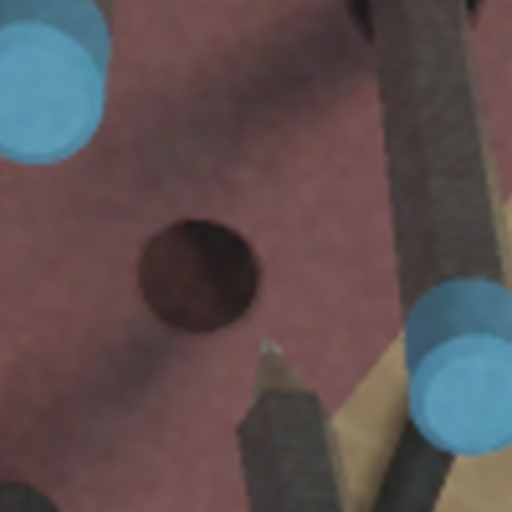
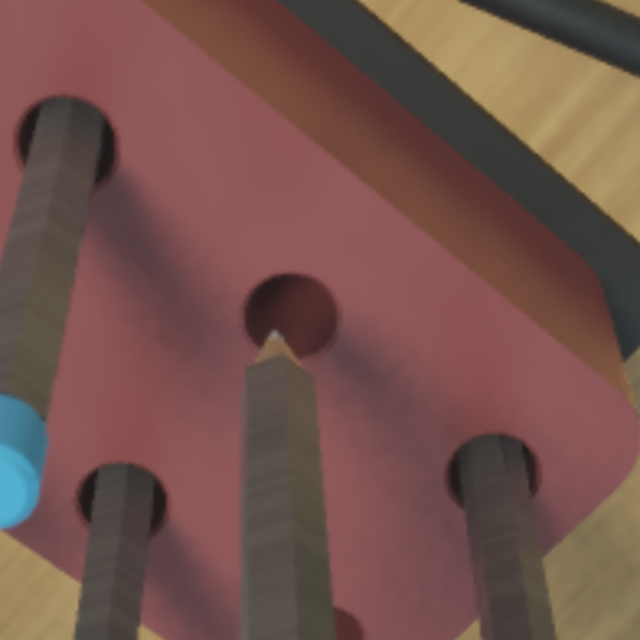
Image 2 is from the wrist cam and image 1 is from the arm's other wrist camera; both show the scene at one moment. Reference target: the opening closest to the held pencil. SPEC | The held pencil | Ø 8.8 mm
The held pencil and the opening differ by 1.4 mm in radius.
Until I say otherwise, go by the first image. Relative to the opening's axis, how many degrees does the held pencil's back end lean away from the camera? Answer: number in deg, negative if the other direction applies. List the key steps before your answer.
If it were straight, the held pencil would be seen about 26° from end-on
It's seen about 27° from end-on
Its back end leans 27 - 26 = 1° further from the camera, so its leading end points nearer to the camera
So: 1

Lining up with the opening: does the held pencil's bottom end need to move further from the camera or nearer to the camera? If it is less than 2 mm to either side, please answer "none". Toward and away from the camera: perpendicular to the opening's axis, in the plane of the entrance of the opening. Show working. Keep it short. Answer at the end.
The first image: leading end at [268, 341], opening at [198, 280]
The second image: leading end at [274, 334], opening at [290, 319]
Let g be the gap along the axis, d the offset away from the first image's camera, and s the offset to the right in the first image
s ≈ 6.7 mm
In the first image it looks 5.1 mm out along the axis: 0.41 g + 0.91 d - 0.03 s = 5.1
In the second image it looks -1.9 mm across the axis (right is positive): 0.99 d + 0.1 s = -1.9
Solving: g = 18.7 mm, d = -2.6 mm
So: further

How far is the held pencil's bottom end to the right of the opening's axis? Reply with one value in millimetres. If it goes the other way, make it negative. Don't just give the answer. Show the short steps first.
Leading end at [268, 341], opening at [198, 280]
Gap along the axis ≈ 18.4 mm
Pushed straight in, it lands at [267, 257]
Its miss has a component of 69.2 px to the right
Scale that way ≈ 10.35 px/mm
Offset = 69.2 / 10.35 = 6.7 mm
So: 6.7

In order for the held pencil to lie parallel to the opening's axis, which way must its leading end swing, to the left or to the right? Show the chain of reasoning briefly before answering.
Leading end at [268, 341]
20 mm back along its center line: [289, 449]
If it were straight, that would be at [269, 446]
The difference has a component of 20.4 px to the right
At about 11.77 px/mm, that's 20.4 / 11.77 = 1.7 mm
Its back end leans asin(1.7 / 20) = 5° that way, so its leading end points to the left
So: right
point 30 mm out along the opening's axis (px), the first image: [192, 425]
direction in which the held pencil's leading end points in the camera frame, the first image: [-0.12, -0.63, 0.77]
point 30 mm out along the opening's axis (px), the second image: [290, 435]
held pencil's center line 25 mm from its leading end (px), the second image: [278, 421]
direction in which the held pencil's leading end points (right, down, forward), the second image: [-0.02, -0.52, 0.85]
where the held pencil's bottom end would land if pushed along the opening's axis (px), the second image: [275, 268]
